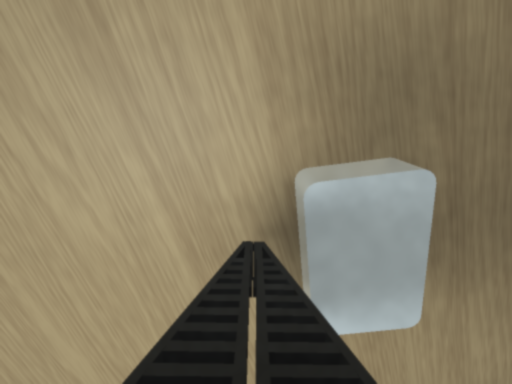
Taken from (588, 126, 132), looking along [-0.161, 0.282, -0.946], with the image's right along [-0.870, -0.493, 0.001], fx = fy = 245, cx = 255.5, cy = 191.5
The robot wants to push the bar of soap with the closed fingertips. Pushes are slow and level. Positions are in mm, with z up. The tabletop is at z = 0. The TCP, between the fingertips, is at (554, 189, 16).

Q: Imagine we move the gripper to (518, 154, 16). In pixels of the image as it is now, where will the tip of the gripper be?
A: (345, 224)

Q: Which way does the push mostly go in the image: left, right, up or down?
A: right

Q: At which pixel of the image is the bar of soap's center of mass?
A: (357, 248)

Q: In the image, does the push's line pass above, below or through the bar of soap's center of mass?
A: Above it

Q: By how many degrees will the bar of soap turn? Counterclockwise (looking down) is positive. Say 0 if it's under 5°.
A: -25

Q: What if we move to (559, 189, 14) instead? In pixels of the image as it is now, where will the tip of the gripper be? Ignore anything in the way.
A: (245, 239)
